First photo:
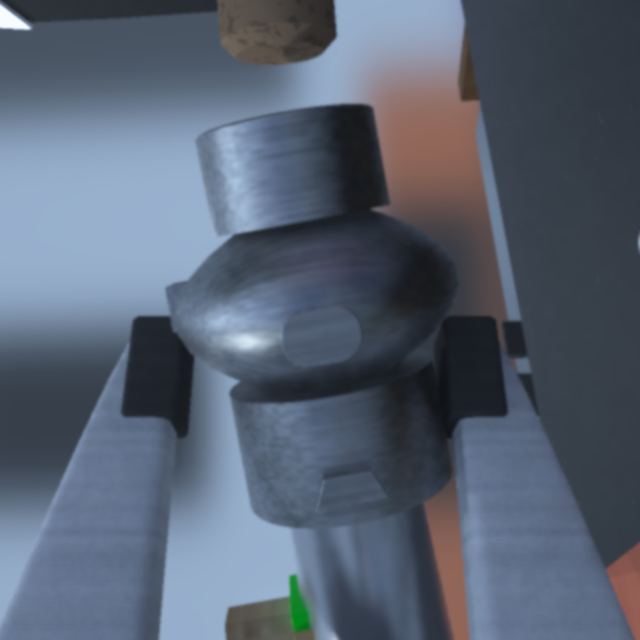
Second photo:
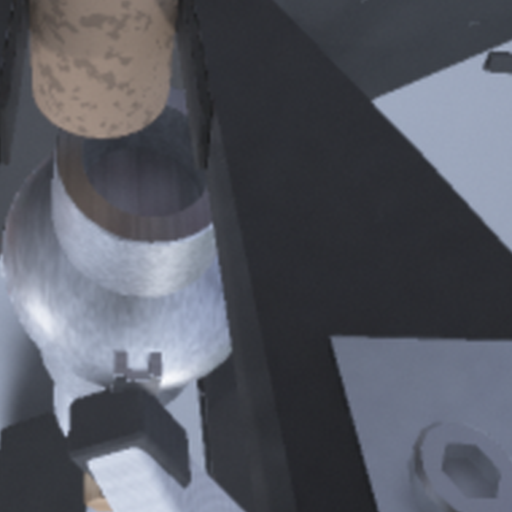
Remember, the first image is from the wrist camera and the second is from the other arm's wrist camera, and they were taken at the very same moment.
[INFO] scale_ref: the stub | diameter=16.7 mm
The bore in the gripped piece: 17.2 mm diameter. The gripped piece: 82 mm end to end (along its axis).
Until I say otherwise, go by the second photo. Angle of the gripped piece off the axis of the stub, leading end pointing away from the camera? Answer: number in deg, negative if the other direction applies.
-6
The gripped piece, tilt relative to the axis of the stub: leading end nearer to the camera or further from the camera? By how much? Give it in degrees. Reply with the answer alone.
nearer, 6 degrees
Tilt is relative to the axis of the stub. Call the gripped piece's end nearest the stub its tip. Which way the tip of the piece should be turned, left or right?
It should be turned to the left.
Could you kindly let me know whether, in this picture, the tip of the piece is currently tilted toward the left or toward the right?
The tip is tilted toward the right.
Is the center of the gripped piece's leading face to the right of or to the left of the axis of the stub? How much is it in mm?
right, 6 mm
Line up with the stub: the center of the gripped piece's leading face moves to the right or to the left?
left
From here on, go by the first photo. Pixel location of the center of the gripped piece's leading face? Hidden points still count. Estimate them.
[284, 123]
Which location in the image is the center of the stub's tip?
[280, 54]
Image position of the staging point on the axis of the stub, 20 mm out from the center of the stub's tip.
[290, 193]
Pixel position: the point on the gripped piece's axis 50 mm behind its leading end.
[350, 480]
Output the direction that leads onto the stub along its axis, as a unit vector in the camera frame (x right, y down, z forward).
[-0.08, -1.00, -0.02]
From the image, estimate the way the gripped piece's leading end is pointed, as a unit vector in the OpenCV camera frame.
[-0.18, -0.98, -0.06]
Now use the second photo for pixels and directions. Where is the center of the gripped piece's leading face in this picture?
[147, 155]
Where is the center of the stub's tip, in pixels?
[100, 94]
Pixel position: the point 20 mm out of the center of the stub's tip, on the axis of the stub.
[97, 198]
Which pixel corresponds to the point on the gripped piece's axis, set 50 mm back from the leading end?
[119, 323]
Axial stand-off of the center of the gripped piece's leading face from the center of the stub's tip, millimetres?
11 mm
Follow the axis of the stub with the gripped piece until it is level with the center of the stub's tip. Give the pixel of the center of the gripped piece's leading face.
[151, 96]
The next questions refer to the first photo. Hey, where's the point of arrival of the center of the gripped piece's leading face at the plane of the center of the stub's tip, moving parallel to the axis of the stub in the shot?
[278, 42]
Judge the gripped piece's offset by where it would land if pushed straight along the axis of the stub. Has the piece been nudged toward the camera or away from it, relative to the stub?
Toward it
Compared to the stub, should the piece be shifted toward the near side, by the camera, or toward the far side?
Toward the far side, 6 mm.
